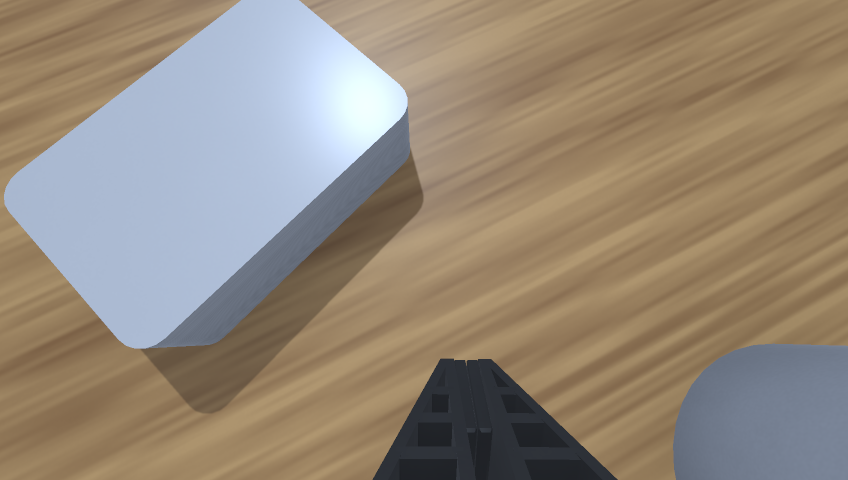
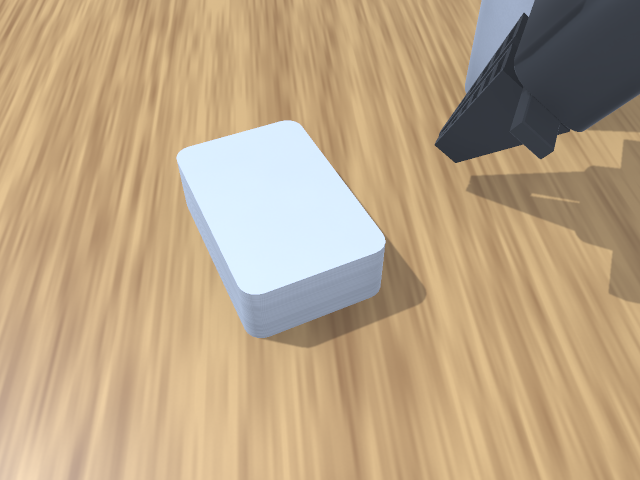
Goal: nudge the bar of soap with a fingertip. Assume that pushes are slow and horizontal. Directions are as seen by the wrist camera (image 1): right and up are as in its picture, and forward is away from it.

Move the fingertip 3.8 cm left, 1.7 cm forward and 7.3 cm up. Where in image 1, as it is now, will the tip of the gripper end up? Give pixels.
[315, 84]

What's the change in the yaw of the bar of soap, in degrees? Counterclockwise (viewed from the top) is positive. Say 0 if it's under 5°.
32

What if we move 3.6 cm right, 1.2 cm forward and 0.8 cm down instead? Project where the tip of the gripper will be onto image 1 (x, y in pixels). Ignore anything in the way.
[601, 394]

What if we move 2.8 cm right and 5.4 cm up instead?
[590, 138]

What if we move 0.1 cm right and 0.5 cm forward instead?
[465, 373]

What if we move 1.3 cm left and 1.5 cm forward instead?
[409, 360]

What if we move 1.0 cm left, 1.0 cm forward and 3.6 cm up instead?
[417, 222]

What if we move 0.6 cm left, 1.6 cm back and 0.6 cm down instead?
[439, 448]
